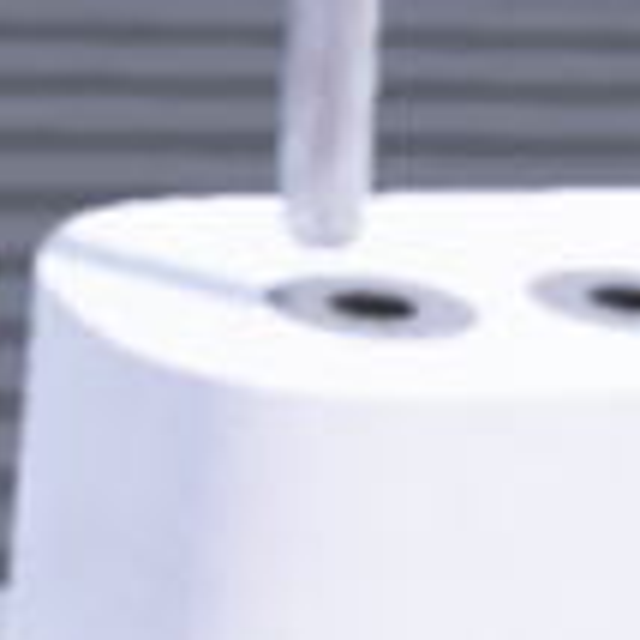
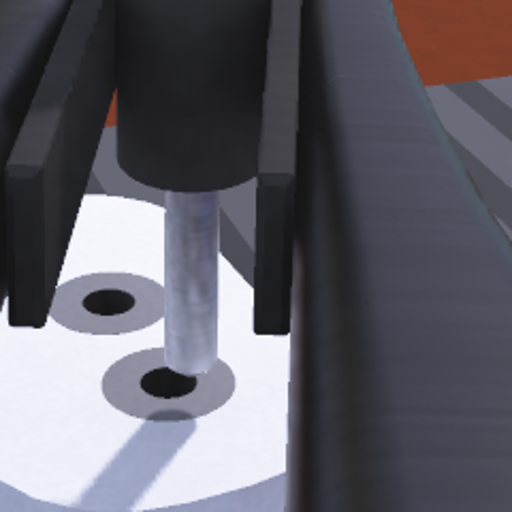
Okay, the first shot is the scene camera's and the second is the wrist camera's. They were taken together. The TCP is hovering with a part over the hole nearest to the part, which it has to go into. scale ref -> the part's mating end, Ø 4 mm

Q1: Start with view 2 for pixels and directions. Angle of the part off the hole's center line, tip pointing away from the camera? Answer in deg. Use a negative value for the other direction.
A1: 4

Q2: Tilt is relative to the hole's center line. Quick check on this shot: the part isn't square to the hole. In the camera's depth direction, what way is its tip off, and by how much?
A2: Away from the camera, 4°

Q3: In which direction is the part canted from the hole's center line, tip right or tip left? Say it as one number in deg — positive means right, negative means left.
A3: 0

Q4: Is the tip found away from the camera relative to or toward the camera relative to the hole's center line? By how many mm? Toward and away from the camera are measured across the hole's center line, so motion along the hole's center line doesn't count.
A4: 3 mm toward

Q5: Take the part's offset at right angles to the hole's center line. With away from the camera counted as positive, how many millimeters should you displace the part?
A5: 3 mm

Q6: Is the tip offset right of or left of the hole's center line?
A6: Right

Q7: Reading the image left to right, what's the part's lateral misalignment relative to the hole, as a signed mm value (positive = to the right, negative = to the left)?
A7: +2 mm

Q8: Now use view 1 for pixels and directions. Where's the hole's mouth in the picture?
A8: (372, 307)

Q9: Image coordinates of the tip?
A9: (321, 242)

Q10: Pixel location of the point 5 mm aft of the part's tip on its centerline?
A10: (326, 132)

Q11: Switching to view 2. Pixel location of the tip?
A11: (190, 365)

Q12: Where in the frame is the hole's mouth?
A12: (168, 382)

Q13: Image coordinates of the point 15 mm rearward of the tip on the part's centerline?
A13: (192, 190)

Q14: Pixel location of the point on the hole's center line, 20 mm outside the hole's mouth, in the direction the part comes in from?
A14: (171, 146)

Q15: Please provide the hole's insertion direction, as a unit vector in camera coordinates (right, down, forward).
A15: [-0.04, 0.95, 0.29]

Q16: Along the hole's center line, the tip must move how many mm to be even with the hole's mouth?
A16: 3 mm

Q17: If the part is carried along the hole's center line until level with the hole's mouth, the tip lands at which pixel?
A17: (190, 402)

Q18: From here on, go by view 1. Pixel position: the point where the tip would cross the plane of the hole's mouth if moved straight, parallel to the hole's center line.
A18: (314, 312)
